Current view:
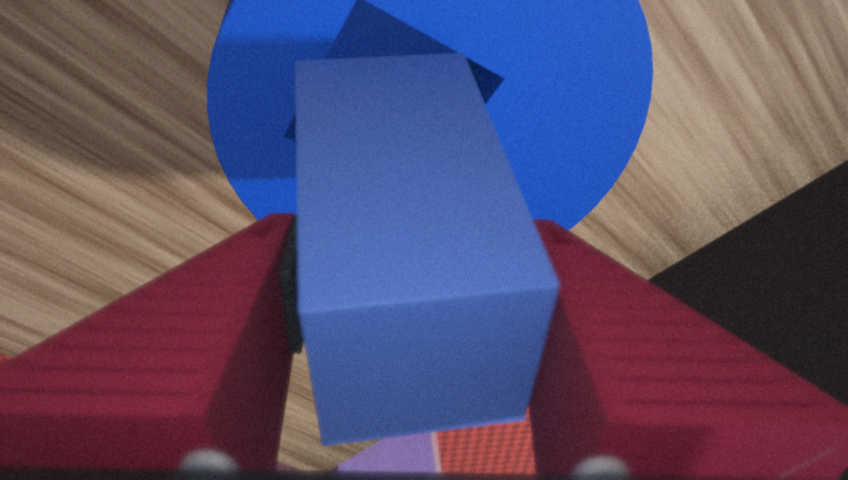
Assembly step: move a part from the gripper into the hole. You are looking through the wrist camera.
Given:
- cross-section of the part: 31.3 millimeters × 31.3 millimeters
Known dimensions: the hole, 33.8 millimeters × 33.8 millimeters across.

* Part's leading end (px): [382, 127]
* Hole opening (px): [392, 107]
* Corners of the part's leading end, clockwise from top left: [295, 60], [463, 52], [453, 182], [311, 193]
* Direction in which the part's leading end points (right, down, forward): [-0.16, -0.69, 0.71]
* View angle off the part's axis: 34°
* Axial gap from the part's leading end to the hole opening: 5 mm
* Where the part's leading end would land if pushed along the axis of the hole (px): [381, 114]
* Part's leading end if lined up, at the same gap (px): [394, 121]

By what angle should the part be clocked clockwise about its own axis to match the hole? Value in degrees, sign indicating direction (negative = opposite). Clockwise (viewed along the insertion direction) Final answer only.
31

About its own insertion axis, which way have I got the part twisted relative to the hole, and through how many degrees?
Counterclockwise, through 31 degrees.

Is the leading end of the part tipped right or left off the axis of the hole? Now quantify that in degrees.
3° left

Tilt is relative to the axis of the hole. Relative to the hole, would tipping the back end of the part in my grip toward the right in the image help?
No

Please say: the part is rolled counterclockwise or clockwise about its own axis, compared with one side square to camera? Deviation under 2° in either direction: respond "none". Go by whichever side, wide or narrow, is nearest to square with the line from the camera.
Clockwise

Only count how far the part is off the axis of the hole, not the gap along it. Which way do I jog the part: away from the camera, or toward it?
toward

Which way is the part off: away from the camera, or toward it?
away

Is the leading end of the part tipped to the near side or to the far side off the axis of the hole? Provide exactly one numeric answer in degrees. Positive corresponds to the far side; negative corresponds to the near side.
-2

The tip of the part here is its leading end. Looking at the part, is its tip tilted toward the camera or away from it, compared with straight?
toward
